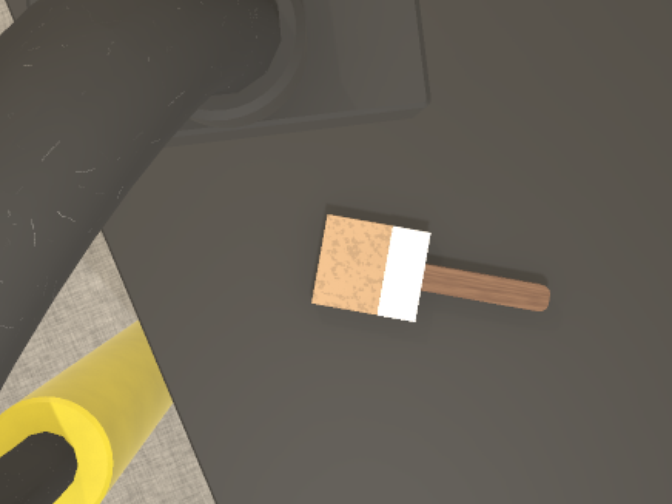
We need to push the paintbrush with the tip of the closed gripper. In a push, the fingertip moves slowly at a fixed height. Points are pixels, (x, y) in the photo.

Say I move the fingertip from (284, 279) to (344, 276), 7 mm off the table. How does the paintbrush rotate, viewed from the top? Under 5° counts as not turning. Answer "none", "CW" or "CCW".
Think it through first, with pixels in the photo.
In the photo, it goes mostly right.
The center of mass is at (407, 274).
The push's line passes through the center of mass.
Pushing right, through the center of mass, slides it with almost no turn.
Answer: none
